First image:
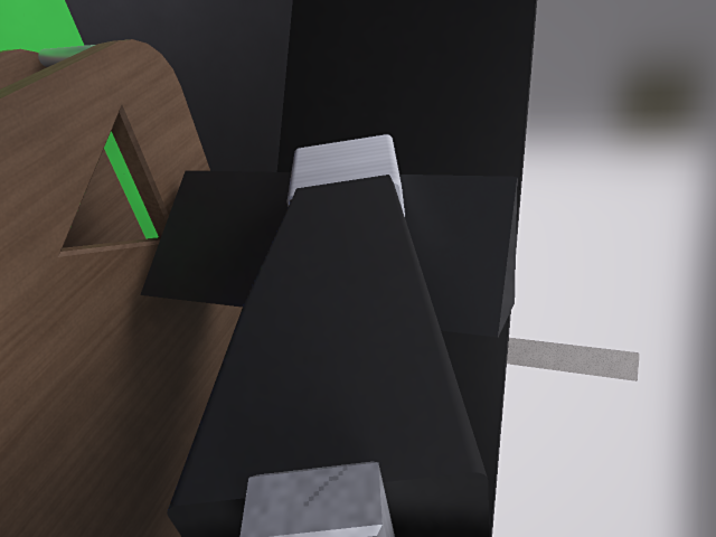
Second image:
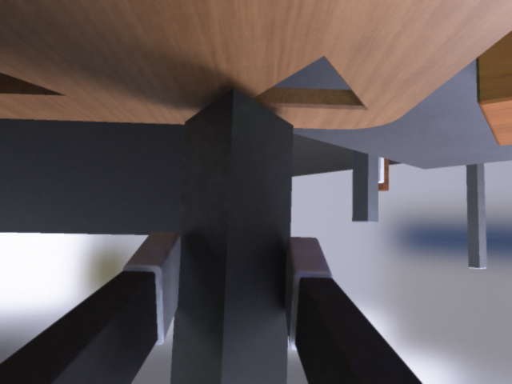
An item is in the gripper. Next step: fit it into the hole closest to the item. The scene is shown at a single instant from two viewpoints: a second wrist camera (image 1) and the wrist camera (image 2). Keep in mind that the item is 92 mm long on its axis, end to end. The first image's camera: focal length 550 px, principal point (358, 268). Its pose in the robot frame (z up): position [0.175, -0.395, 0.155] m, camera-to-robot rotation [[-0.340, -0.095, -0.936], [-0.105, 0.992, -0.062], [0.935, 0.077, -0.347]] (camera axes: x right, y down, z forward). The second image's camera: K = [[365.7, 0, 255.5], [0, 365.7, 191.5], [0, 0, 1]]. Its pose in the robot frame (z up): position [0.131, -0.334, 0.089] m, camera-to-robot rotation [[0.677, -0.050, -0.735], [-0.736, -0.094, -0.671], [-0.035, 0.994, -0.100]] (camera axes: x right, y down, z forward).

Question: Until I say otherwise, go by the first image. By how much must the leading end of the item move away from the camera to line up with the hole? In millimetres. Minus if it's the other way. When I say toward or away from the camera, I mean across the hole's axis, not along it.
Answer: -21.1
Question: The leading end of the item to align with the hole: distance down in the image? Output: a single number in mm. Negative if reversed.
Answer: -11.5
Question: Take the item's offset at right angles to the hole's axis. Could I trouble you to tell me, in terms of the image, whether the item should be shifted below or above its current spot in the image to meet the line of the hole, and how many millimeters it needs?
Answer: Above, 11.5 mm
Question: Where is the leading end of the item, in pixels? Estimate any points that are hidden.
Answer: (186, 247)
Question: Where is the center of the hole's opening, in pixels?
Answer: (125, 201)
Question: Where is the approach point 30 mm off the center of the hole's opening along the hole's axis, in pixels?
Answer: (224, 205)
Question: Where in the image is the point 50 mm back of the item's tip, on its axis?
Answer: (344, 259)
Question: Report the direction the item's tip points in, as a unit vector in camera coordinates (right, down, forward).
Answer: [-0.93, -0.08, 0.35]
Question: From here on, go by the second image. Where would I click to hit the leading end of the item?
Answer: (237, 113)
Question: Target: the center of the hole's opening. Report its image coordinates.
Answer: (309, 94)
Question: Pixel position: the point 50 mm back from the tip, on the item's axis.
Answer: (231, 271)
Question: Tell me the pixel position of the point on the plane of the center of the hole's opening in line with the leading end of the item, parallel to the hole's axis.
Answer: (238, 103)
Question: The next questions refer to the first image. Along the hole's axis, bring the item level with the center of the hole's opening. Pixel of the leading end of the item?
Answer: (177, 246)
